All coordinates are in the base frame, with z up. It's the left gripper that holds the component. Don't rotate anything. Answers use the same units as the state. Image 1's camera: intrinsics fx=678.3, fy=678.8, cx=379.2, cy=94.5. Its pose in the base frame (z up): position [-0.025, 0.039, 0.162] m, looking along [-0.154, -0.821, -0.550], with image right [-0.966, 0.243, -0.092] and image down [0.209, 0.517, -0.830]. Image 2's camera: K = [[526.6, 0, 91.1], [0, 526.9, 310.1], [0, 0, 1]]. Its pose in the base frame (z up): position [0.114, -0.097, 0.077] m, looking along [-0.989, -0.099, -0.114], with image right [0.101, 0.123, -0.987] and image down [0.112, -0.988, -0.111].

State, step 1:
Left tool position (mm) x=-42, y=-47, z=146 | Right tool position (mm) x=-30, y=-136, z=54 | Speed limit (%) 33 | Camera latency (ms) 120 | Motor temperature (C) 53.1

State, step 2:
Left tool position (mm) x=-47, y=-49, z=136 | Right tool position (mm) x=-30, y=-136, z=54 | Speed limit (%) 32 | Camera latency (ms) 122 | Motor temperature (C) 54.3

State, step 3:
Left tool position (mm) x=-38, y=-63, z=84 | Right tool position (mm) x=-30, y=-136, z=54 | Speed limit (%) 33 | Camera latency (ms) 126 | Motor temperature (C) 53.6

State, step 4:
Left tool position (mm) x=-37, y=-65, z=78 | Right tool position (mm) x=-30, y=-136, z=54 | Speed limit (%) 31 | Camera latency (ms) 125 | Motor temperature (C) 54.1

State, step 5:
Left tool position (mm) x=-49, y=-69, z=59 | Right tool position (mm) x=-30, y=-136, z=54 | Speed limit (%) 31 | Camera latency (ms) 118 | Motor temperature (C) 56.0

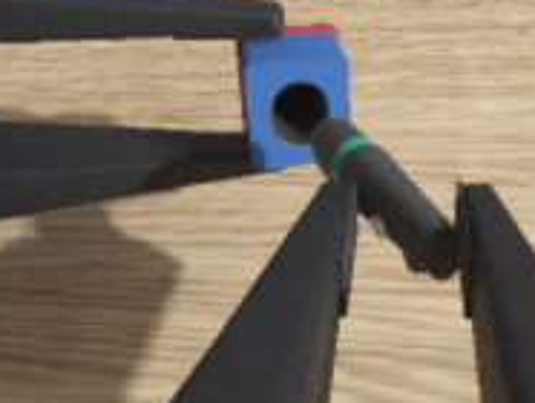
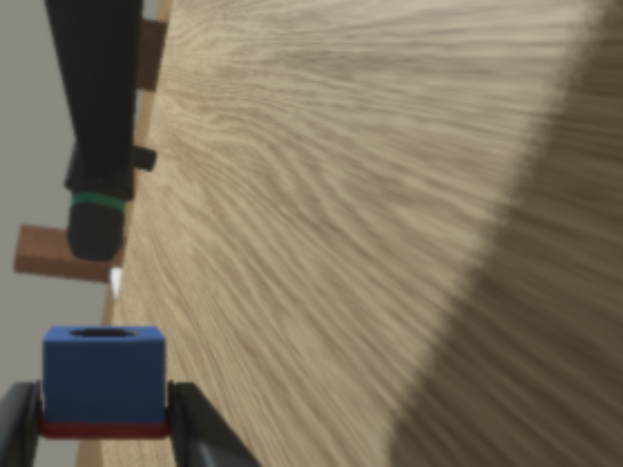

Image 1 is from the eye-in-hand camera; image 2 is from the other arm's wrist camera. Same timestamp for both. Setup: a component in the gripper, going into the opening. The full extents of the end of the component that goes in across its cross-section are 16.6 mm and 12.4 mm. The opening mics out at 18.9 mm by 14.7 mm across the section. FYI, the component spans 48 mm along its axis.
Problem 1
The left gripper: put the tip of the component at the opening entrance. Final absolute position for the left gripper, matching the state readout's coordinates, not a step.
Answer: x=-44, y=-90, z=54
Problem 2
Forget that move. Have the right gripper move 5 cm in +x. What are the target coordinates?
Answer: x=20, y=-136, z=54
